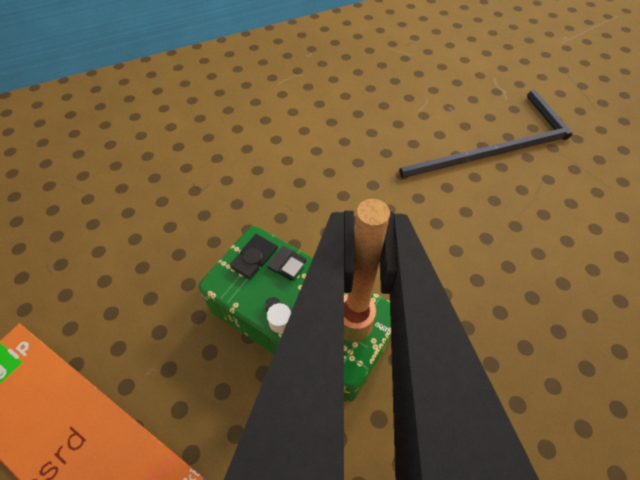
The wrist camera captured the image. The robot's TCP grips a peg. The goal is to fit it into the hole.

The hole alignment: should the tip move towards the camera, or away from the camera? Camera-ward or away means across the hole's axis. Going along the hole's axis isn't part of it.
towards
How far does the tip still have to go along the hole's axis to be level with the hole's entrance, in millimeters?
3.0 mm
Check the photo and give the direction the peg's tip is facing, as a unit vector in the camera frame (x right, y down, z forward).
[0.00, 0.54, 0.84]
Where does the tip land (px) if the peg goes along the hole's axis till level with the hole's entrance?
(357, 305)
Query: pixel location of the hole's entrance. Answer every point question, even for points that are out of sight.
(356, 310)
